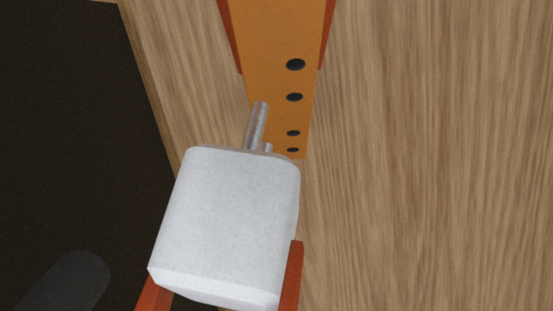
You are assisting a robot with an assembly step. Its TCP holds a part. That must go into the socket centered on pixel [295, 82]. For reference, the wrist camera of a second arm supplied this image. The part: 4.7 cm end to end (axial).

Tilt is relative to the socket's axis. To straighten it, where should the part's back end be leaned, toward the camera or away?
It should be leaned away from the camera.
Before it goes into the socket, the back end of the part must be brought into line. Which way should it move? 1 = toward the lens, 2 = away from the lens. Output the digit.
2
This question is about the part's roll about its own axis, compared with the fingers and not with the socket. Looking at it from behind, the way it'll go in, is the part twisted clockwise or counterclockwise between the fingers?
clockwise
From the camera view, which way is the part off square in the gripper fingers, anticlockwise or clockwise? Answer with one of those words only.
clockwise
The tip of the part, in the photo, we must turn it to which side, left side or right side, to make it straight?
left
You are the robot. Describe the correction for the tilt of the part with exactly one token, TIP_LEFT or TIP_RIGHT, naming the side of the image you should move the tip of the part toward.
TIP_LEFT
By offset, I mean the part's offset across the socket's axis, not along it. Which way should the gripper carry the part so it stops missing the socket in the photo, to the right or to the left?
It should carry it to the right.
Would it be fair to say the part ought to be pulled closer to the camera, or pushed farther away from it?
pushed
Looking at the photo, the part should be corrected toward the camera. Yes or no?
No
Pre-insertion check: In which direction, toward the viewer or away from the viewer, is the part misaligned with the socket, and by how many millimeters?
Toward the viewer, 17.4 mm
